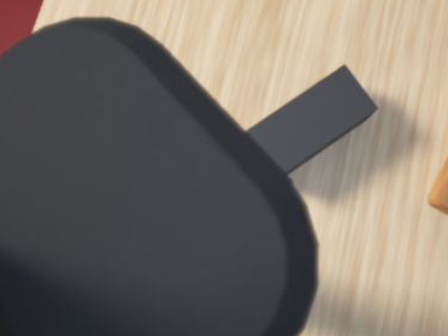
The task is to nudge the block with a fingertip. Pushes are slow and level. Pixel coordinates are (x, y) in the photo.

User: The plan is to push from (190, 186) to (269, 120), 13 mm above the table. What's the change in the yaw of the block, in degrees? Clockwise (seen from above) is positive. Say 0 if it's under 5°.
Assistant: 16
